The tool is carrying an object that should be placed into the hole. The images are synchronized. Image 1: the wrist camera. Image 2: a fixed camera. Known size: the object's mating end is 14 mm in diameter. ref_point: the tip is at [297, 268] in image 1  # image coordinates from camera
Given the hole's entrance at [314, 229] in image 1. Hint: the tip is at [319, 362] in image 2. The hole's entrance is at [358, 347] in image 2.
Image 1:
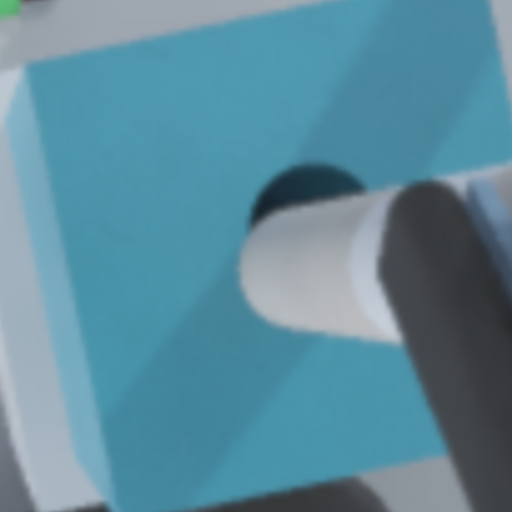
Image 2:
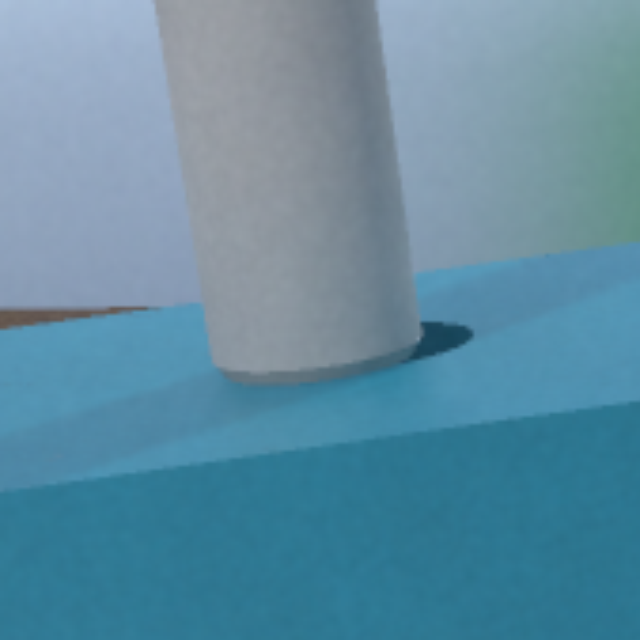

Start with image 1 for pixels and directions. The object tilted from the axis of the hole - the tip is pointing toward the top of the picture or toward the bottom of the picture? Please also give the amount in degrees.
0°

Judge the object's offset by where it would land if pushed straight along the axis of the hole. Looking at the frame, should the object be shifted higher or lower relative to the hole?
Higher

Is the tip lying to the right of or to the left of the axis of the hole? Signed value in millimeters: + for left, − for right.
2.0

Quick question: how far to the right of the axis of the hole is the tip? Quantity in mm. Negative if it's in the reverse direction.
-2.0
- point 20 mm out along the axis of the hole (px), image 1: [360, 223]
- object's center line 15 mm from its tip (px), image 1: [329, 267]
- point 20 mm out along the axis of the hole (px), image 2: [314, 43]
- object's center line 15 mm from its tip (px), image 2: [285, 132]
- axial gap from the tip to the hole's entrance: 0.1 mm
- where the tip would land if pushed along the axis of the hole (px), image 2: [319, 364]
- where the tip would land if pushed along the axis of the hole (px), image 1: [297, 268]
